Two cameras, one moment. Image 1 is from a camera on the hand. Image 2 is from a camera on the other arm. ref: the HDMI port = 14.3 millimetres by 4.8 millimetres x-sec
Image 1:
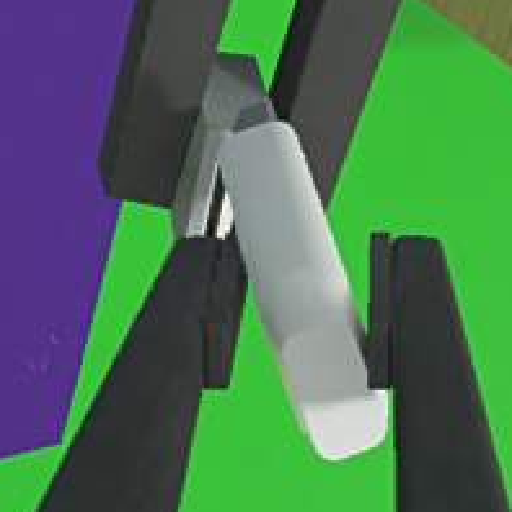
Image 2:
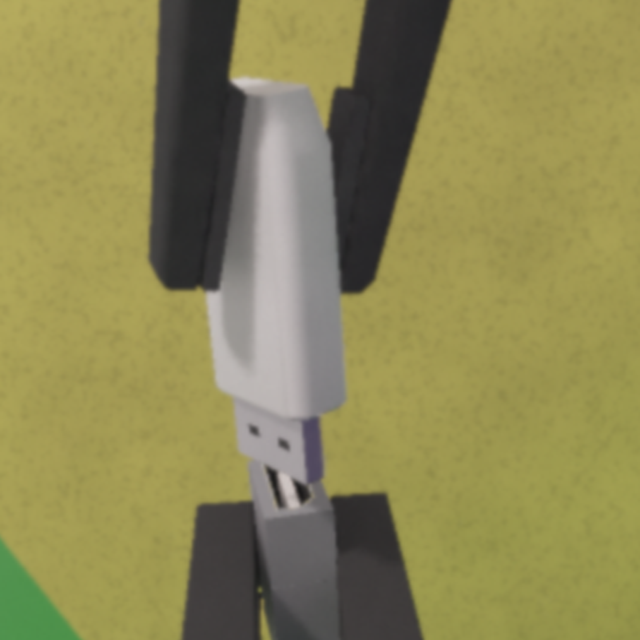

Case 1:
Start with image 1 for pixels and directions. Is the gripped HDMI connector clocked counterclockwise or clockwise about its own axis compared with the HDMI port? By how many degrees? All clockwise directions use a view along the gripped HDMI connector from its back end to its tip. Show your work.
Across its tip, its midline runs from (244, 167) to (282, 153)
Matched to the HDMI port, that would run from (243, 158) to (283, 162)
So it's rolled about 29° counterclockwise
Answer: Counterclockwise, 29 degrees

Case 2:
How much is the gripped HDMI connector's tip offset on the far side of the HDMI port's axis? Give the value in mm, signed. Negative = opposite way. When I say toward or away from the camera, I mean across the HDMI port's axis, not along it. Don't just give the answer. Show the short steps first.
Image 1: tip at (263, 160), HDMI port at (230, 203)
Image 2: tip at (286, 463), HDMI port at (288, 484)
Let g be the gap along the axis, d the offset away from image 1's camera, and s the offset to the right in image 1
s ≈ 4.9 mm
In image 1 it looks -3.7 mm out along the axis: 0.48 g + 0.87 d - 0.02 s = -3.7
In image 2 it looks 2.5 mm out along the axis: 0.9 g + 0.37 d - 0.22 s = 2.5
Solving: g = 7.3 mm, d = -8.2 mm
Answer: -8.2
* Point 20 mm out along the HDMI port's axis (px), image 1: (253, 292)
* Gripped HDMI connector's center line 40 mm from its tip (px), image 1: (325, 359)
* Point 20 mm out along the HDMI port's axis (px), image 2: (275, 340)
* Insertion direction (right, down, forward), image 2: [0.09, 0.90, 0.43]
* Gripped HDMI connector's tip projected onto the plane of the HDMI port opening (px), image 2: (291, 516)
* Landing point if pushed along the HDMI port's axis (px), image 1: (254, 131)
